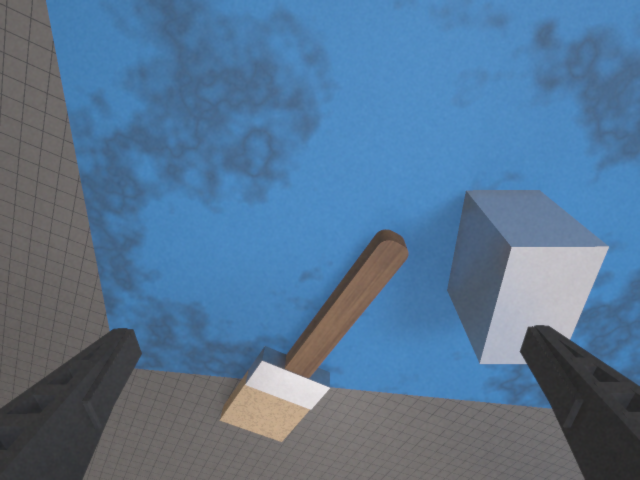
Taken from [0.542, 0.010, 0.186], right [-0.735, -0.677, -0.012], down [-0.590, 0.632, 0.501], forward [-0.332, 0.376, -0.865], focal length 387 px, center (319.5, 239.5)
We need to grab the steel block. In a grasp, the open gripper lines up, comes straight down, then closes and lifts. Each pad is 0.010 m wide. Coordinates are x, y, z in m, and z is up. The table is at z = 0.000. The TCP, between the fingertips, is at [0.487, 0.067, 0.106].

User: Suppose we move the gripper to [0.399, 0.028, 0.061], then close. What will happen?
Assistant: The fingers miss it, and close on air.
